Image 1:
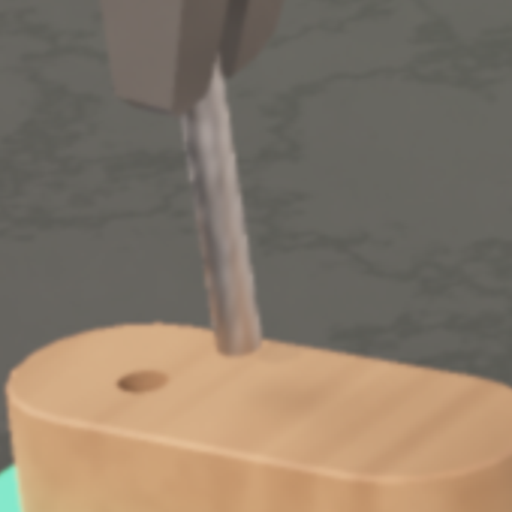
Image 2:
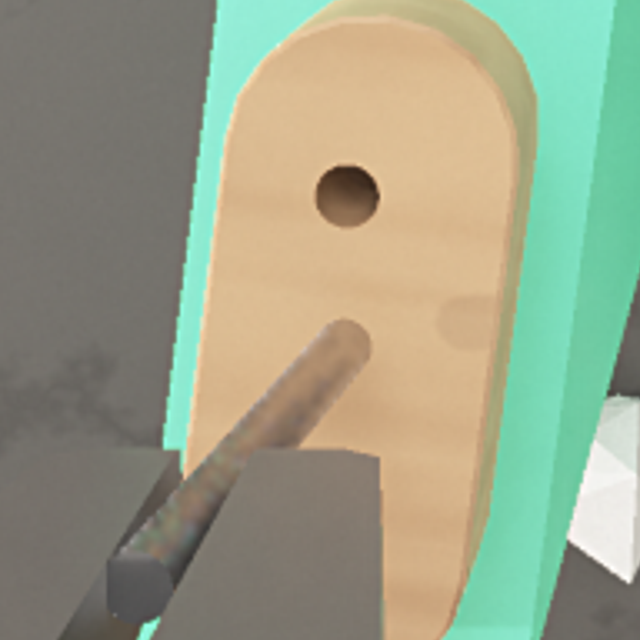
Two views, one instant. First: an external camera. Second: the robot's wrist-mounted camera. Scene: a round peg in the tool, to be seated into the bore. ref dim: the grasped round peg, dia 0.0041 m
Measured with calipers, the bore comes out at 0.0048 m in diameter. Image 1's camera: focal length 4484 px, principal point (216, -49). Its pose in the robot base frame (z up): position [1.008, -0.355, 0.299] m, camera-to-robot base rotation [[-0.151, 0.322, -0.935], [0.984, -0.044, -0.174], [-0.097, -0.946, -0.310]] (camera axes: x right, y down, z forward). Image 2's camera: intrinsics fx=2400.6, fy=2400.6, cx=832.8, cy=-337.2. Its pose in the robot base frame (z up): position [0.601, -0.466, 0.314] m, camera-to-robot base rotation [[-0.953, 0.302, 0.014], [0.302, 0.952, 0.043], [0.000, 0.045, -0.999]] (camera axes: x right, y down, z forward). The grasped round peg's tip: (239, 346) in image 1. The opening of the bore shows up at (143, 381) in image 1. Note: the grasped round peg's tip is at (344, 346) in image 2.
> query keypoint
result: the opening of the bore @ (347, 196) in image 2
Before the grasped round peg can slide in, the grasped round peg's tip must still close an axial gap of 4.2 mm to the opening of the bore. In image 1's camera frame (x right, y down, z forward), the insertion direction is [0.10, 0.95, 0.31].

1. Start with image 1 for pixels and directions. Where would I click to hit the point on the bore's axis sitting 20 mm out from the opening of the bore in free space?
(119, 172)
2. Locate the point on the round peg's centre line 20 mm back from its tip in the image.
(208, 139)
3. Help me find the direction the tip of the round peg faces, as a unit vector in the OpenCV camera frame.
[0.14, 0.92, 0.37]
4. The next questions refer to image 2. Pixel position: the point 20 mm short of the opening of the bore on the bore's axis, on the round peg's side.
(284, 278)
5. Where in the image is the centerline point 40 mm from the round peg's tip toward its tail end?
(144, 578)
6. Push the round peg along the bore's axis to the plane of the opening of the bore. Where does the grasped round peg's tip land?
(355, 328)
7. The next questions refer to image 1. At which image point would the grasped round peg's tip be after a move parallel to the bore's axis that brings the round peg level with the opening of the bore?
(244, 390)
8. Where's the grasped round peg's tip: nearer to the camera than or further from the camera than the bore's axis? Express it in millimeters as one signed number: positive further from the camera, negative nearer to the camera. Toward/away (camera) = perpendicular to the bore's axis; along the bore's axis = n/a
-4
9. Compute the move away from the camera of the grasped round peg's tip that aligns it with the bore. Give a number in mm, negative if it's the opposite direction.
4
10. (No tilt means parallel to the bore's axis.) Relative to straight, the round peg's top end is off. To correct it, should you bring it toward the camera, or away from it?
away
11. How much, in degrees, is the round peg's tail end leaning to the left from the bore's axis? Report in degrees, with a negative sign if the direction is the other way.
2
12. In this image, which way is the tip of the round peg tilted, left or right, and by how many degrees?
Right, 2 degrees
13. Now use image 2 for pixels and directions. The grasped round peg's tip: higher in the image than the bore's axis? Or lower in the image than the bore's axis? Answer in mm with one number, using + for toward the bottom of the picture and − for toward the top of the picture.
10
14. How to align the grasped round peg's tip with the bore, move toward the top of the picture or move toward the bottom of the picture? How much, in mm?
up, 10 mm
